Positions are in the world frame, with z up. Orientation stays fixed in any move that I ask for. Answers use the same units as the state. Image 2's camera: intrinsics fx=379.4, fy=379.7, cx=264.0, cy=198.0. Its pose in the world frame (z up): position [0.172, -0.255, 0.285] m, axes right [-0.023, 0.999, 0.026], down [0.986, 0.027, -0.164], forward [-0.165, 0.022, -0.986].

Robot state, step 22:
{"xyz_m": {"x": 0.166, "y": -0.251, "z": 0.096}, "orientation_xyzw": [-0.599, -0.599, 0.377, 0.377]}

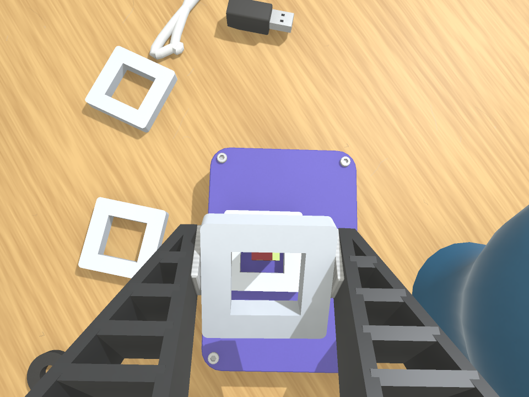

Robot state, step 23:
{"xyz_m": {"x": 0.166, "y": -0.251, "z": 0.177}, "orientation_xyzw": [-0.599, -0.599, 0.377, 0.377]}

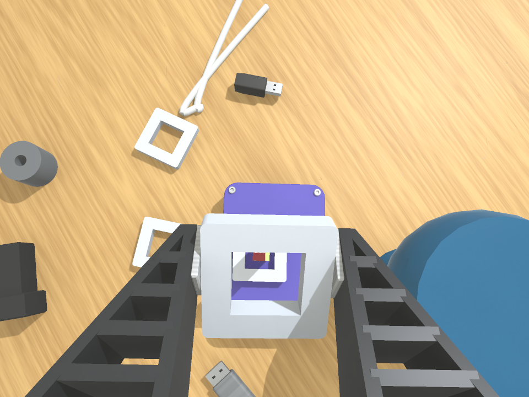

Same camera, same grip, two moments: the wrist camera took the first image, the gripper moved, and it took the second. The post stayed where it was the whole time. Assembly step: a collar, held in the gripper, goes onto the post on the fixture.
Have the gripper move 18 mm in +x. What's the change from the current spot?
{"x": 0.018, "y": 0.000, "z": 0.000}
